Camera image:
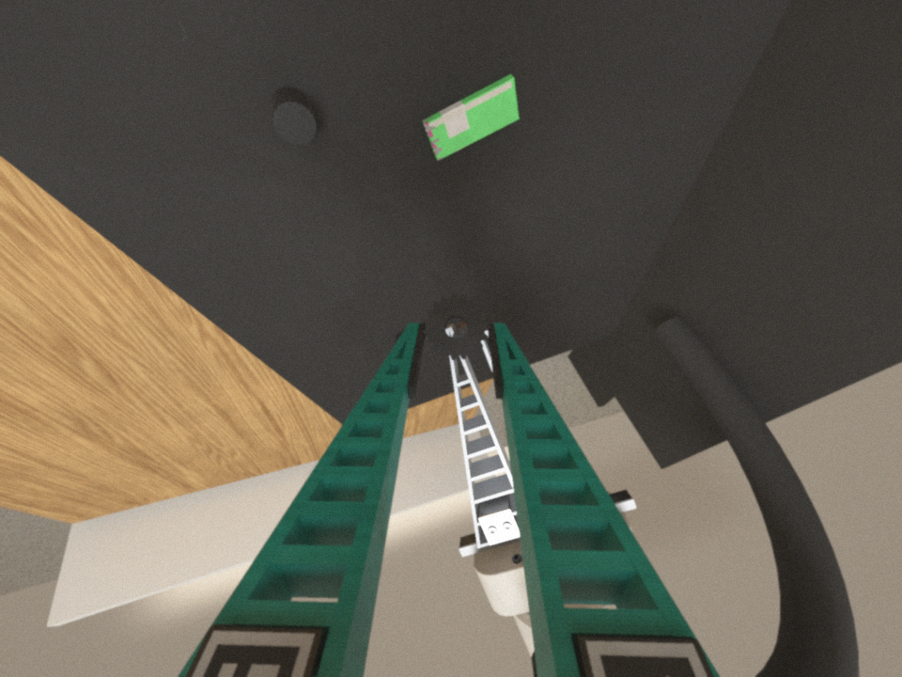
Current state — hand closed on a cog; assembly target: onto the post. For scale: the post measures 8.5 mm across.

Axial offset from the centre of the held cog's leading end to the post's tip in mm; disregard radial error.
Unclear when looking along the axis: about 3 to 18 mm. A side view would help.
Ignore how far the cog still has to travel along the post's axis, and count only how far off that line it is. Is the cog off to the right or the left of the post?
It's off to the left.
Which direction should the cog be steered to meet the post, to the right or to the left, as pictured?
It should be steered to the right.
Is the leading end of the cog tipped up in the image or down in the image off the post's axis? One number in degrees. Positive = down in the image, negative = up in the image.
8
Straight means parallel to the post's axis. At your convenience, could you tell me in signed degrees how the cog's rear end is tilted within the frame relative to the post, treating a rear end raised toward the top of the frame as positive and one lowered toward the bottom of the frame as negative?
+8°
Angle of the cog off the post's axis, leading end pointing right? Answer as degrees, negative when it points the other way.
-6
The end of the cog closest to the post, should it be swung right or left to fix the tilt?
It should be swung right.
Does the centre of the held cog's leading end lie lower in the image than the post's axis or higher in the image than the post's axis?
higher
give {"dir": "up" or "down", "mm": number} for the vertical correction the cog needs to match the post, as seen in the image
{"dir": "down", "mm": 4.4}
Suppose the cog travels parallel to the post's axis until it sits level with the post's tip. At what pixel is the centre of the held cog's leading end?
(457, 327)
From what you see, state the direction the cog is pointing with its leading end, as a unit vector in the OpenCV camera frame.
[0.03, 0.04, 1.00]
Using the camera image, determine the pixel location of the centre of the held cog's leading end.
(456, 328)
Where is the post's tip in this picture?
(462, 338)
